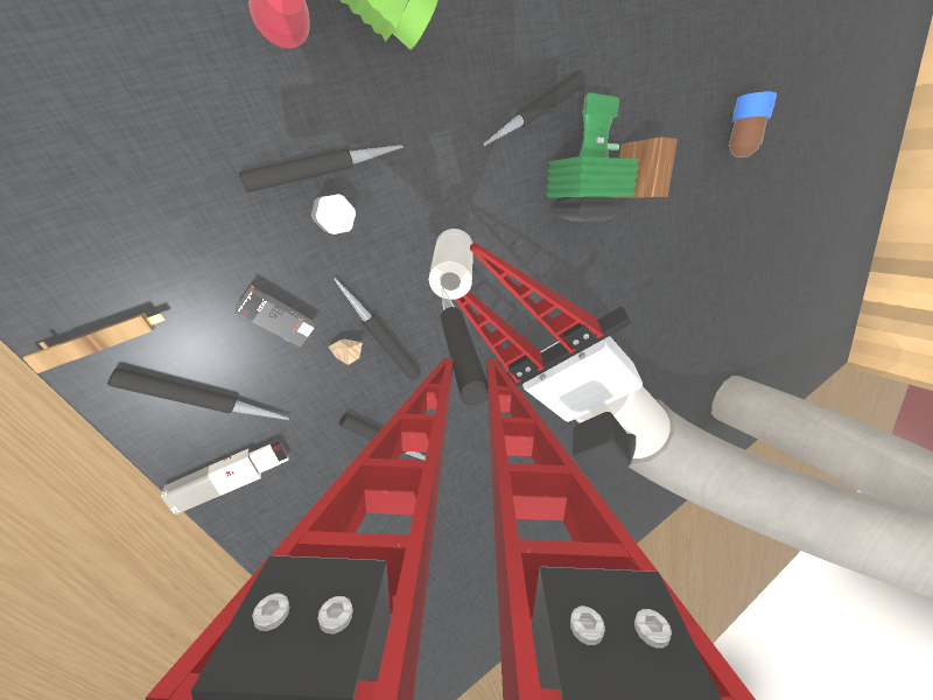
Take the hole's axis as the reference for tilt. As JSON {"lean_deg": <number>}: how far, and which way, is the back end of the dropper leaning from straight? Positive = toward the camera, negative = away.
{"lean_deg": 10}
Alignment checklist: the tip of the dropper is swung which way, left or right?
left
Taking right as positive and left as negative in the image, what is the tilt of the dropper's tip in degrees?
-10°
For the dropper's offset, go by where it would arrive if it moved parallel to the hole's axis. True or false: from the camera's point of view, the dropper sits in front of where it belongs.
False
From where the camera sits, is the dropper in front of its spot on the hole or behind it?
behind
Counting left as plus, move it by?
-3.6 mm
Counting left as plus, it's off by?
3.6 mm
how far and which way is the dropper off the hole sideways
3.6 mm left
